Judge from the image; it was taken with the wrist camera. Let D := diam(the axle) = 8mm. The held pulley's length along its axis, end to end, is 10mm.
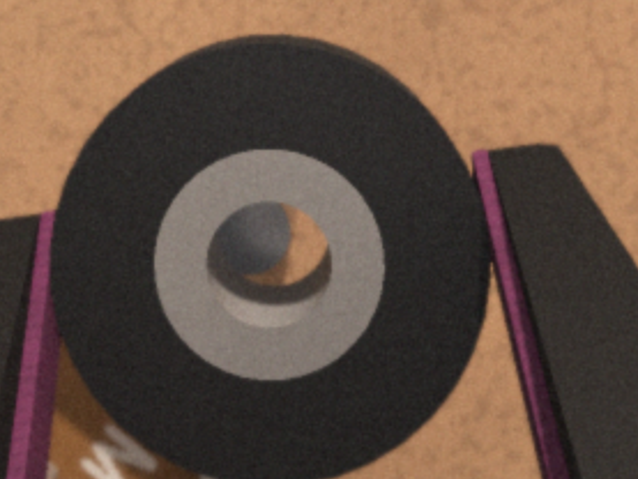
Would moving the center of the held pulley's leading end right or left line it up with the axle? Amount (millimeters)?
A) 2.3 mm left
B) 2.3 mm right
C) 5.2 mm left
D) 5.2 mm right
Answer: A

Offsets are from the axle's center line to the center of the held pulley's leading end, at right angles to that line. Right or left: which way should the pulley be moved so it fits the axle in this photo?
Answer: left

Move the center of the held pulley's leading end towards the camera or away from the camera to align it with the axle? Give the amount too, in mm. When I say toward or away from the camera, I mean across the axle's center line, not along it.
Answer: 1.6 mm away

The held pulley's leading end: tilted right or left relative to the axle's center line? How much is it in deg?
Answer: 2 deg left
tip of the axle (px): (246, 231)
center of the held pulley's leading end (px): (273, 229)
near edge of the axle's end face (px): (259, 189)
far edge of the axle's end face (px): (233, 273)
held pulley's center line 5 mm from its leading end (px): (271, 246)
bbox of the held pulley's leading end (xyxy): [79, 34, 469, 426]
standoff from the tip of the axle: 2.3 mm
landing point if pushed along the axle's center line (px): (275, 222)
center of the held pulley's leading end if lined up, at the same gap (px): (244, 238)
